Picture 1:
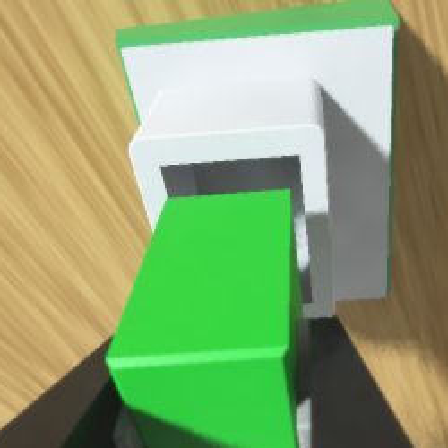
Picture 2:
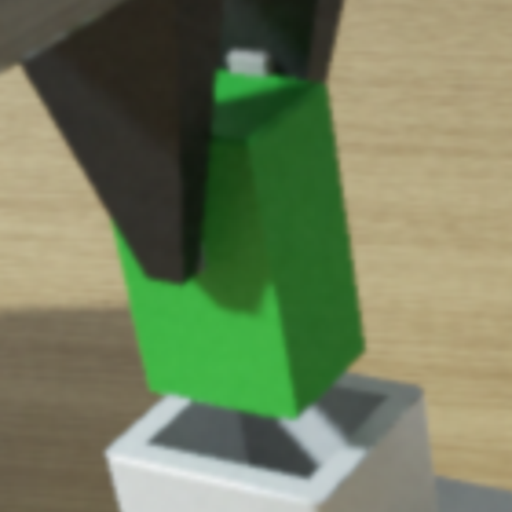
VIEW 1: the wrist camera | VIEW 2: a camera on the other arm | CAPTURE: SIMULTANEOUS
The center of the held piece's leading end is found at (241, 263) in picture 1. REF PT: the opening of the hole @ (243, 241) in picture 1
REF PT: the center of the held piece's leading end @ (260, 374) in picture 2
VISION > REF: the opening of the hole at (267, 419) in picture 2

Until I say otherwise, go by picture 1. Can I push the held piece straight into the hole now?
Yes. It's lined up and straight, so guide it straight in.
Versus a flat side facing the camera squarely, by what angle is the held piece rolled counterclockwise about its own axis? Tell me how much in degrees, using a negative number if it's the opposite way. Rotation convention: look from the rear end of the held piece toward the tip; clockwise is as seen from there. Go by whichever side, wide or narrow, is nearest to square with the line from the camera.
16.3
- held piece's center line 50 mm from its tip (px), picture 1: (219, 434)
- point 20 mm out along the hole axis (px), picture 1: (237, 290)
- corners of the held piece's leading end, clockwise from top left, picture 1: (172, 200), (286, 192), (300, 315), (204, 322)
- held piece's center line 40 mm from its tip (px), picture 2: (219, 163)
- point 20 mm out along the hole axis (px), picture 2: (248, 321)
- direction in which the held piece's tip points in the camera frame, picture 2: [0.10, 0.79, 0.60]
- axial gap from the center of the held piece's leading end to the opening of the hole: 9.3 mm
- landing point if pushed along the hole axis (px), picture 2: (268, 419)
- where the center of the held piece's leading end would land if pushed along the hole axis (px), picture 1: (244, 241)
